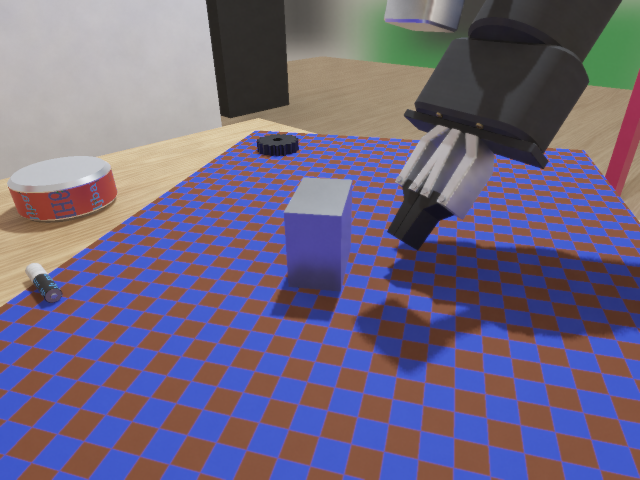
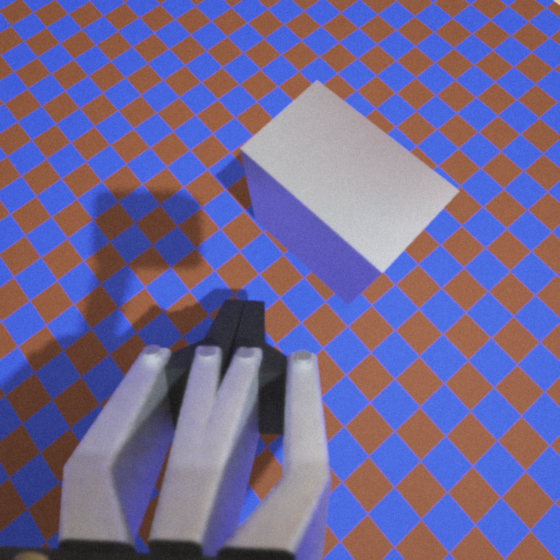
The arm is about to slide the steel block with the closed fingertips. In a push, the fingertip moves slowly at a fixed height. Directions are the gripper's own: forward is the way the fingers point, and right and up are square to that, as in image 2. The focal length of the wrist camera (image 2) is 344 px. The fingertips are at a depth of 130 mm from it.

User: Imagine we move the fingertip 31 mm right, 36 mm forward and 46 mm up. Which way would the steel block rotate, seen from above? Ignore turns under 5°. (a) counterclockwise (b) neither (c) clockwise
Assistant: c
